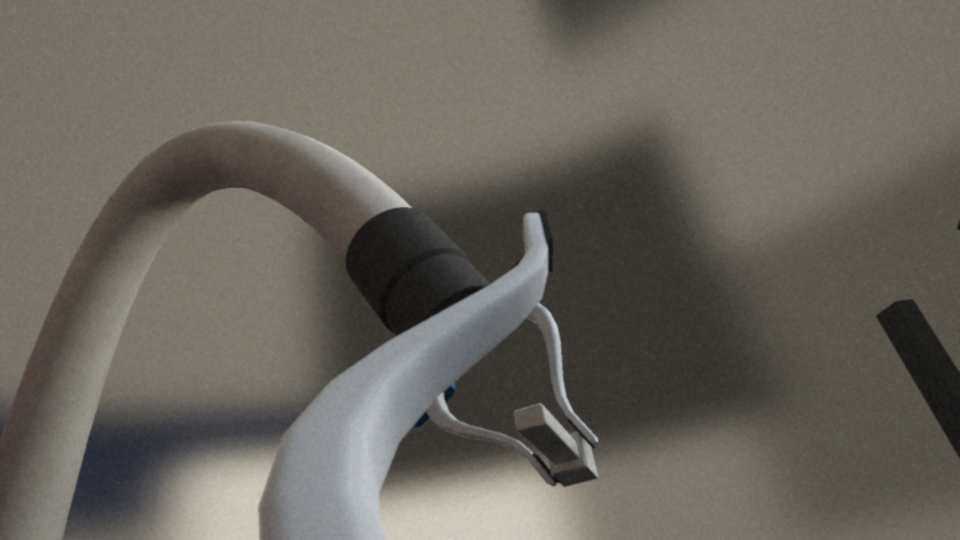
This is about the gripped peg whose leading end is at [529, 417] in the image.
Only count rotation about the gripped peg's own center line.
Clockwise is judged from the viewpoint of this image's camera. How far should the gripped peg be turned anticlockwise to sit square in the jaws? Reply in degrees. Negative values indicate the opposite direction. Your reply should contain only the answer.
28
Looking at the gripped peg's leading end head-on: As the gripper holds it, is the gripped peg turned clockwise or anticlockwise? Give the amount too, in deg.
Clockwise, 28 degrees
